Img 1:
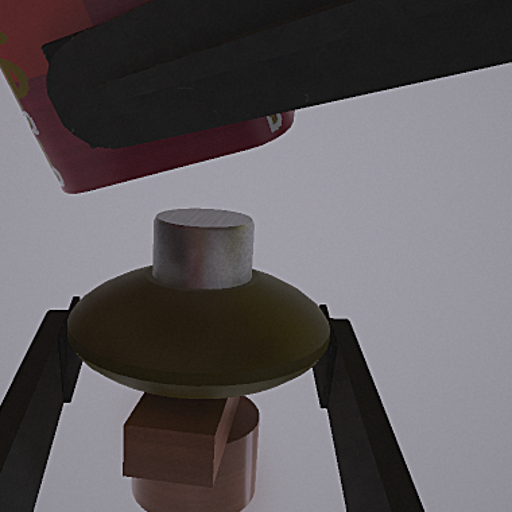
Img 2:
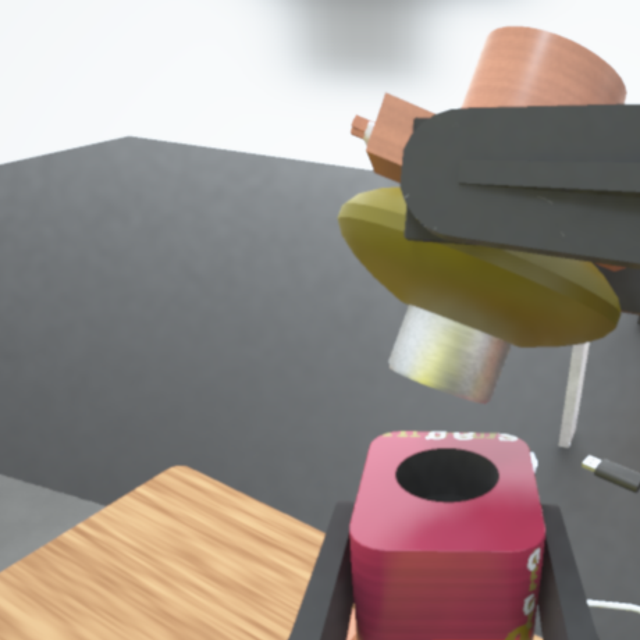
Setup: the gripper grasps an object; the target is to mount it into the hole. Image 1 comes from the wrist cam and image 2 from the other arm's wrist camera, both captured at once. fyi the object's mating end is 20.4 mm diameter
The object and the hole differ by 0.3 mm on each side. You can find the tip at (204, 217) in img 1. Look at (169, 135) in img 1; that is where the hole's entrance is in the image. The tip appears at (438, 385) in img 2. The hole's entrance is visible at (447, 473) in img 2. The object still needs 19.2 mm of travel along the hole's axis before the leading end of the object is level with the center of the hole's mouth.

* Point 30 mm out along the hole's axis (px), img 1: (222, 265)
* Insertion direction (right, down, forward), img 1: [-0.31, -0.84, -0.44]
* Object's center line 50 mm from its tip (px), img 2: (535, 126)
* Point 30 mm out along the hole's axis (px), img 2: (450, 331)
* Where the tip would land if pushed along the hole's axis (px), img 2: (437, 472)
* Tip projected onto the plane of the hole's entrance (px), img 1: (170, 131)

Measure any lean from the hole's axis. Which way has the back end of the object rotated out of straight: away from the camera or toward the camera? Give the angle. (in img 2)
Away from the camera, 19°

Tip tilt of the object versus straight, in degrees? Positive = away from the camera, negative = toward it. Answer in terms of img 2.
-19°

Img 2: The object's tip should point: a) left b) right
b

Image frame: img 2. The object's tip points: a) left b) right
a

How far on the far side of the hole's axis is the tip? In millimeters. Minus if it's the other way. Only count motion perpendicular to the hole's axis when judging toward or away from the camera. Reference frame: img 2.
0

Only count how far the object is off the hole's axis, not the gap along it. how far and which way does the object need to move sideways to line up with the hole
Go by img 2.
2 mm right

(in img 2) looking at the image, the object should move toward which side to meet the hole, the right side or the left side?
the right side
